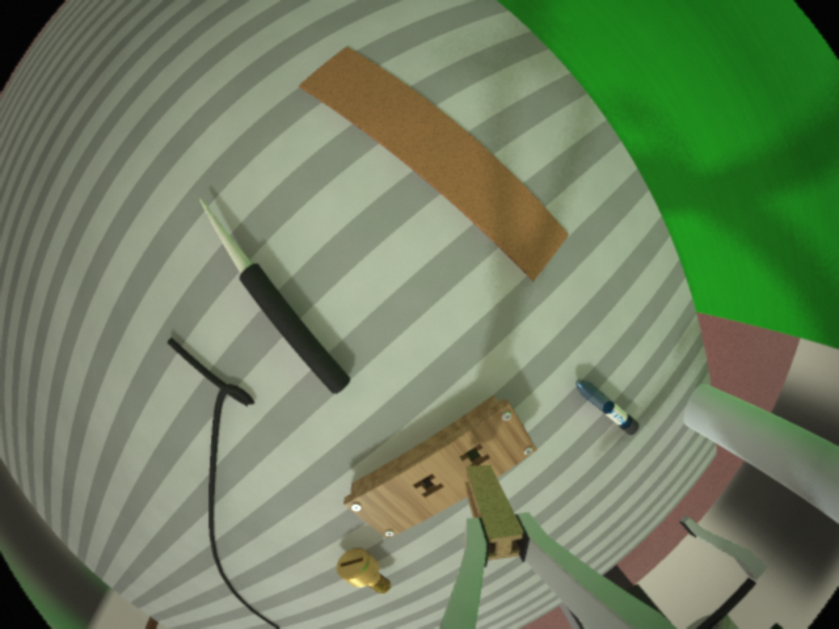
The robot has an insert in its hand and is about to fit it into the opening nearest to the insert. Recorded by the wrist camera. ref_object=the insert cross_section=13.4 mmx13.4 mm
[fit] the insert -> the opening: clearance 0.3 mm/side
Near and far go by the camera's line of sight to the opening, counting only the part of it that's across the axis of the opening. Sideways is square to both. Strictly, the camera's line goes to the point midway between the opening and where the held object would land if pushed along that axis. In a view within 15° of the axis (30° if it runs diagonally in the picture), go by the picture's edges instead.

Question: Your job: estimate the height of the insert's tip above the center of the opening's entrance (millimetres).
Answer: 14.5

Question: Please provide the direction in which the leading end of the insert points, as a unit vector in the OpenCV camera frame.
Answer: [-0.03, -0.01, 1.00]

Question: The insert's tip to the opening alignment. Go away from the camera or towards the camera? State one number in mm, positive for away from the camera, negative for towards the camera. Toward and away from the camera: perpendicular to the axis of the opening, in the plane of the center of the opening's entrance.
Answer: -0.1

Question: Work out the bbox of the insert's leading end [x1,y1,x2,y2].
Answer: [466, 465, 488, 485]

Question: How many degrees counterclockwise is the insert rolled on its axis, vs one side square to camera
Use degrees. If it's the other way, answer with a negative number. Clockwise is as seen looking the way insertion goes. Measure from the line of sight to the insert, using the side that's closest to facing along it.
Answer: -20

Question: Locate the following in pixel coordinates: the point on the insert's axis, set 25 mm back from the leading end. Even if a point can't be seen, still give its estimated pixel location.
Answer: [486, 500]

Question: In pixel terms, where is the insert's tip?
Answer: [477, 475]

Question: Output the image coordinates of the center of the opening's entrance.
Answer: [475, 457]

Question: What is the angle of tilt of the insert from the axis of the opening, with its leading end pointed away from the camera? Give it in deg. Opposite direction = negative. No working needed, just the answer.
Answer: 13

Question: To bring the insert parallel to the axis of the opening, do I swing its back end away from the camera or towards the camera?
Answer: Away

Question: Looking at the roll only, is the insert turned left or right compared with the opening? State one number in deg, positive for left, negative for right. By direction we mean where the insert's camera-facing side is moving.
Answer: -34

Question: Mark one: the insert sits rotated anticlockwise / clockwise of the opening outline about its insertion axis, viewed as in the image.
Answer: clockwise
